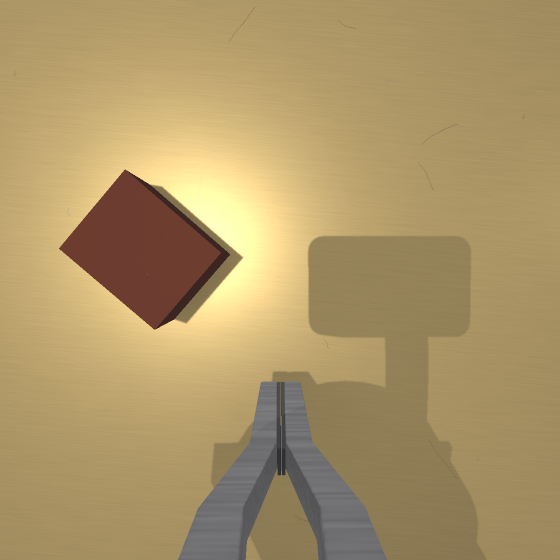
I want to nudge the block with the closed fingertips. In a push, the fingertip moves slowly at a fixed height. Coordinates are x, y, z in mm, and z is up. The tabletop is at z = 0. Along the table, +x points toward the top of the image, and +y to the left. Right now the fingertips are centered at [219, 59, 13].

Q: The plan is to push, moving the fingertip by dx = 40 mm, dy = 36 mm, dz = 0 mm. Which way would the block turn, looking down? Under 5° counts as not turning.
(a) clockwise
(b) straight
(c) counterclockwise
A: b
